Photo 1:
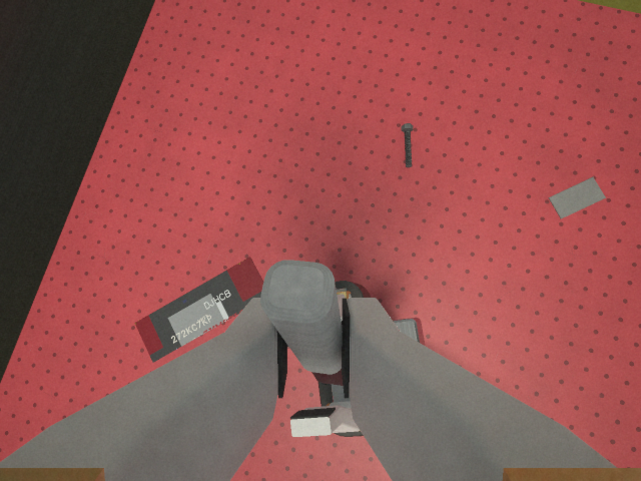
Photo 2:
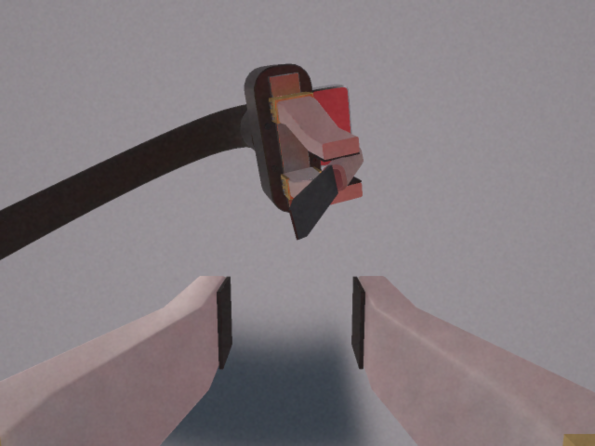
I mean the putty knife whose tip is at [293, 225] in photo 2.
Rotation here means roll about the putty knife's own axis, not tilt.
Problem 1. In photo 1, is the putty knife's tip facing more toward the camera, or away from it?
Away
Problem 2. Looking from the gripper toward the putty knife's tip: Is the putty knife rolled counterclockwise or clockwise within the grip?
Clockwise
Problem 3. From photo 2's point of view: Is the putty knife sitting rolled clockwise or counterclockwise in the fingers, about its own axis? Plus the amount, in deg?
Counterclockwise, 8°
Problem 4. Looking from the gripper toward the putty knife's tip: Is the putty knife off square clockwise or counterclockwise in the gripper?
Clockwise
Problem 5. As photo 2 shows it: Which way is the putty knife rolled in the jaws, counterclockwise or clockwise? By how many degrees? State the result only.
Counterclockwise, 8°
